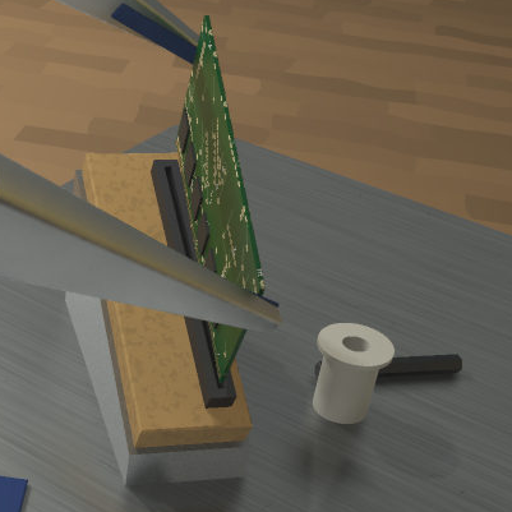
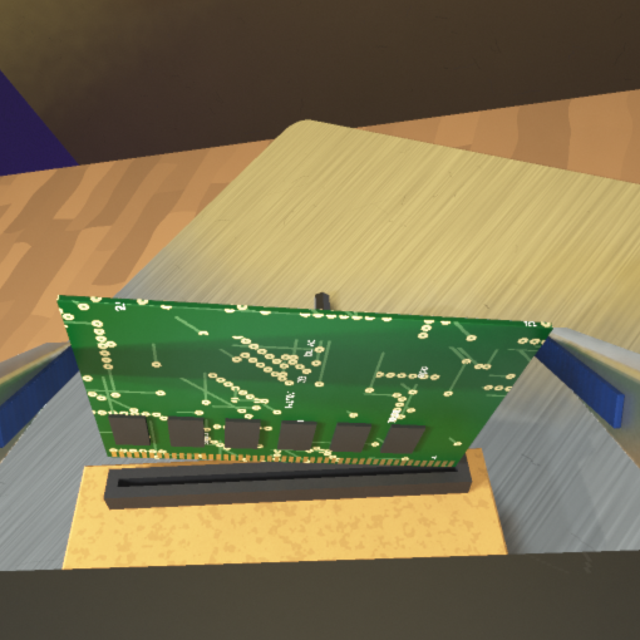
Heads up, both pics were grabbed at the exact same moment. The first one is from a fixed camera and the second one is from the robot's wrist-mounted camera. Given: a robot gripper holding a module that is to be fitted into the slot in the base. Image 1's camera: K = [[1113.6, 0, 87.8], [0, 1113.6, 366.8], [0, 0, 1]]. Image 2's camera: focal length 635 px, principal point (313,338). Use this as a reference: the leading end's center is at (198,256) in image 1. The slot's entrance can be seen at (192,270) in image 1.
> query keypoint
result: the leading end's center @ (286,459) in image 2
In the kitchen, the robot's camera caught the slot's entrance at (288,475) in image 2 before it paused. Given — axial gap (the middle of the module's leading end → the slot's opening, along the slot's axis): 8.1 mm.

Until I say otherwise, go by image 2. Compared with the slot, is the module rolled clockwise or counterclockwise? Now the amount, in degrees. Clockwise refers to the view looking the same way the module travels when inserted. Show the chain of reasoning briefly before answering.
Across its leading end, its midline runs from (117,454) to (445,464)
Matched to the slot, that would run from (117,457) to (445,462)
So it's rolled about 1° clockwise
So: clockwise, 1°
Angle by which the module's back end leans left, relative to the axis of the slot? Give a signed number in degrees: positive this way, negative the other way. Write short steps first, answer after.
Leading end at (286,459)
50 mm back along its center line: (305,361)
If it were straight, that would be at (276,344)
The difference has a component of 27.5 px right
At about 4.53 px/mm, that's 27.5 / 4.53 = 6.1 mm
Its back end leans asin(6.1 / 50) = 7° that way, so its leading end points left
So: -7
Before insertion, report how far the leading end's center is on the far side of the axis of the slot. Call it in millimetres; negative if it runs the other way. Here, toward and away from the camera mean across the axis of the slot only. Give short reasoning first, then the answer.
Image 2: leading end at (286,459), slot at (288,475)
Image 1: leading end at (198,256), slot at (192,270)
Let g be the gap along the axis, d the offset away from image 2's camera, and s the offset to the right in image 2
s ≈ -0.2 mm
In image 2 it looks 4.3 mm out along the axis: 0.49 g + 0.87 d = 4.3
In image 1 it looks 0.2 mm across the axis (right is positive): 0.86 d + 0.51 s = 0.2
Solving: g = 8.2 mm, d = 0.4 mm
So: 0.4
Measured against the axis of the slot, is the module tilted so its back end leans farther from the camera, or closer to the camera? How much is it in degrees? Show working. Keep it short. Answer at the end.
Leading end at (286,459)
50 mm back along its center line: (305,361)
If it were straight, that would be at (276,344)
The difference has a component of 18.2 px closer to the camera
At about 3.47 px/mm, that's 18.2 / 3.47 = 5.2 mm
Its back end leans asin(5.2 / 50) = 6° that way, so its leading end points farther from the camera
So: closer, 6°
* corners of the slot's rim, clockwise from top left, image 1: (164,169), (171,169), (224,384), (216,384)
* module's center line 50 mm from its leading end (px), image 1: (222,176)
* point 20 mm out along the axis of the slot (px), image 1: (205,235)
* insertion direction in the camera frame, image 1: [-0.14, 0.53, 0.84]
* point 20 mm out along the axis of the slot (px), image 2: (285,438)
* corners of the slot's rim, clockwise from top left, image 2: (124,478), (451,463), (452,471), (122,486)
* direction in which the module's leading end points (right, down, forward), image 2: [-0.12, 0.58, 0.80]
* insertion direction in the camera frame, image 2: [0.01, 0.66, 0.75]
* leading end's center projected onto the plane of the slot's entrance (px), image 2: (287,474)
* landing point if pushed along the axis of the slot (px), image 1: (193,269)
